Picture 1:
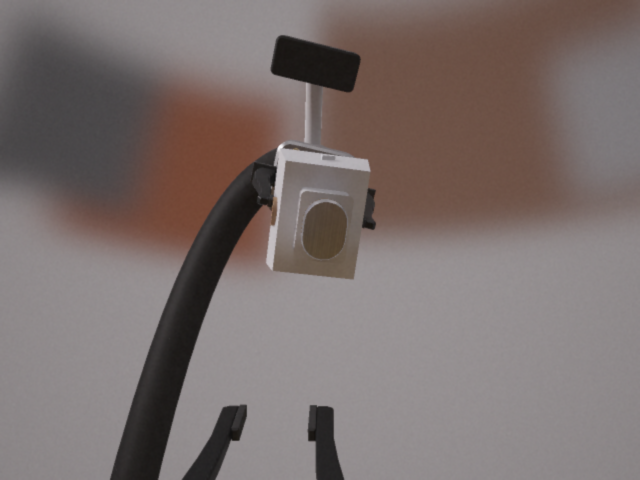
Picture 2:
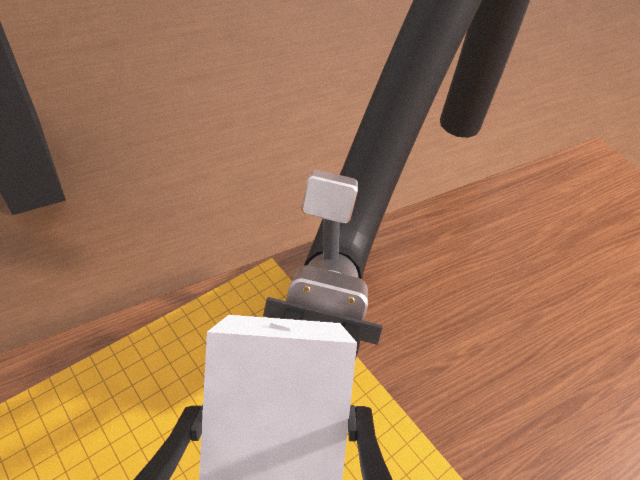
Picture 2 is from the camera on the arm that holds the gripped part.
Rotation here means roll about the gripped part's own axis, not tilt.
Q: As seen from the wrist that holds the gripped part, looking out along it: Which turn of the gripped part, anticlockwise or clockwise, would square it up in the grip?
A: Anticlockwise
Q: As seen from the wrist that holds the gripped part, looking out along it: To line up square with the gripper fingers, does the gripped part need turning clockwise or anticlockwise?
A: Anticlockwise
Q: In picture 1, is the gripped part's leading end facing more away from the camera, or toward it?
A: Toward
